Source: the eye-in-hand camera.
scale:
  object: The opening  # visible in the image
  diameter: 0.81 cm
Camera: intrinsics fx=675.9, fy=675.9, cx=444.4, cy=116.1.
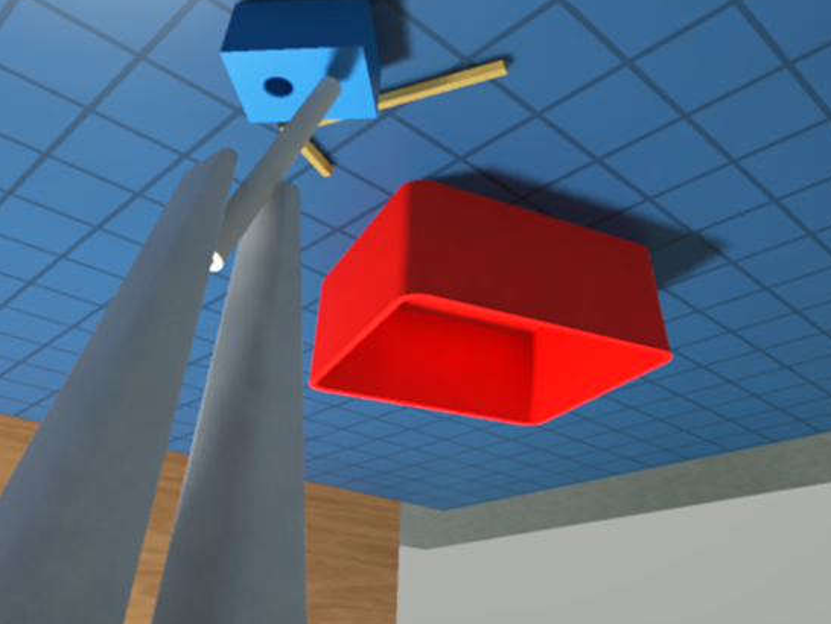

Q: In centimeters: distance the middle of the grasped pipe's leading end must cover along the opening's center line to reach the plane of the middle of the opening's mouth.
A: 0.38 cm

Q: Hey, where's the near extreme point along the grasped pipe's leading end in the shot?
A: x=332, y=77

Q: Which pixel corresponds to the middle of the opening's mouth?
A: x=278, y=87

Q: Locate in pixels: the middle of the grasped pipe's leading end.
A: x=330, y=87

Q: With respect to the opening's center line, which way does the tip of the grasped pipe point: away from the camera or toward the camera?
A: Away

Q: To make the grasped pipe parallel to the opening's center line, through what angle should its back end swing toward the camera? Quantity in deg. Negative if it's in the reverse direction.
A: -12.3

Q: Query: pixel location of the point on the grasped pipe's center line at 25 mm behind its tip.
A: x=293, y=138

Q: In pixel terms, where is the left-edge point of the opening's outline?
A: x=264, y=85

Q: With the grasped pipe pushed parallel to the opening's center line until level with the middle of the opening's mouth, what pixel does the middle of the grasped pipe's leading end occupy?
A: x=331, y=77

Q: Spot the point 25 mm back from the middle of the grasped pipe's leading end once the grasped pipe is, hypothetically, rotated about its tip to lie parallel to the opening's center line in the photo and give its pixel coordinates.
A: x=318, y=160

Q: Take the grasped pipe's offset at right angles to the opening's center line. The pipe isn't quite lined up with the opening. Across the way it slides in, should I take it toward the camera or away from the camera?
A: away

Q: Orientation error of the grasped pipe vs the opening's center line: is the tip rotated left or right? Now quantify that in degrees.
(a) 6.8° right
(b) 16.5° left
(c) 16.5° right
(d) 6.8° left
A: c

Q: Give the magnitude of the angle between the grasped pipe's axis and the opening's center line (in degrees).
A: 20.5
